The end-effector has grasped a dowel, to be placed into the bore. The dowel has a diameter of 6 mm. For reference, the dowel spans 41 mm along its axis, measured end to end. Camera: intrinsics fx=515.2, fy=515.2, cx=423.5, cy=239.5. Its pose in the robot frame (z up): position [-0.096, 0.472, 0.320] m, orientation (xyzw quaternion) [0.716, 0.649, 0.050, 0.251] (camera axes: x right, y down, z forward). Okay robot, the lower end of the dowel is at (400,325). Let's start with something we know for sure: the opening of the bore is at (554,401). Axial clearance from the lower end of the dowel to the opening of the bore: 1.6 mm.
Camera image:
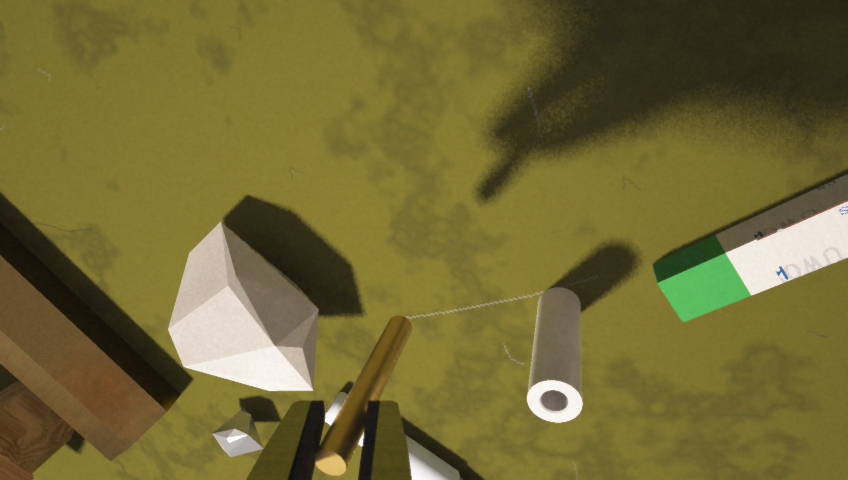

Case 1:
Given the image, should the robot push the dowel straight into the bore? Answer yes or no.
No. Move the dowel 40.0 mm right and 10.4 mm to the far side. Then push it straight in.
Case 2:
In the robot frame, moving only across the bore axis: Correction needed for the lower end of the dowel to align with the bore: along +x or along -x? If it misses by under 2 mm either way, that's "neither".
+x
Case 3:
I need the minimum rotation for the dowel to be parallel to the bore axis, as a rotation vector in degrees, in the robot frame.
[0, 0, 0]
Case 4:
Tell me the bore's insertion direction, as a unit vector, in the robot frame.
[0.00, 0.00, -1.00]
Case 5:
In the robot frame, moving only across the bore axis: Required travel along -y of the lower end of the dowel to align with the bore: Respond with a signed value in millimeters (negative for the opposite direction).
-34.9
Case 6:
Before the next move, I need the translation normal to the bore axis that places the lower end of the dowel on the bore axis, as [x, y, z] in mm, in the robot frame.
[22.2, 34.9, 0.0]
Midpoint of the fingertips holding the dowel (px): (346,407)
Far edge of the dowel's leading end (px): (398,335)
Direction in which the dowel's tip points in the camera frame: [0.25, -0.42, 0.87]
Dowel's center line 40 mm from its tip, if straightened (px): (332,457)
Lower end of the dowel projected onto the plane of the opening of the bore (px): (402,322)
